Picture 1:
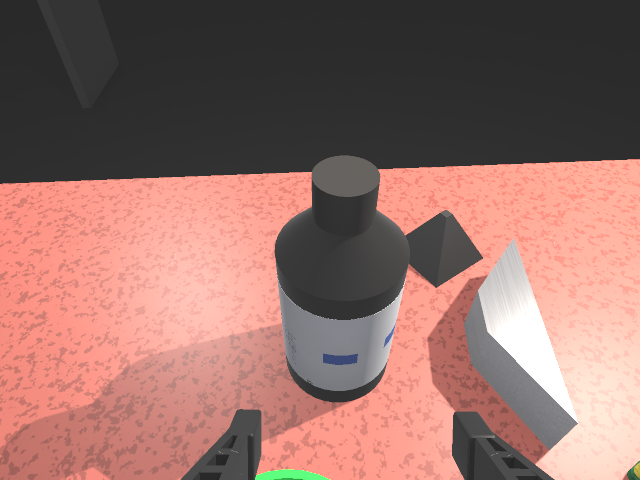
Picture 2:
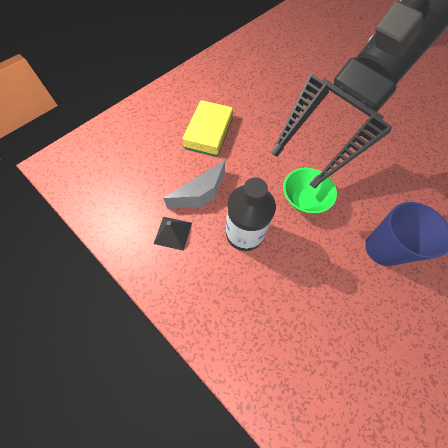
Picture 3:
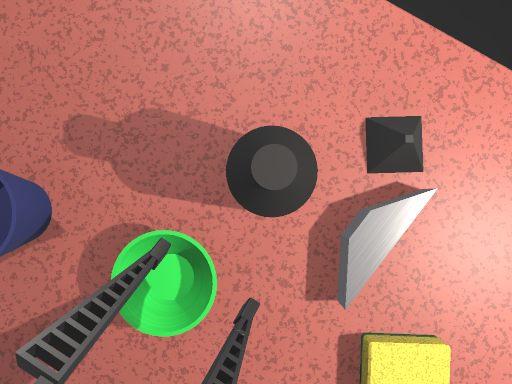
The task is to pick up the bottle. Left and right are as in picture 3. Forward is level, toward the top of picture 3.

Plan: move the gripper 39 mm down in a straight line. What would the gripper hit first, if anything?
Nothing
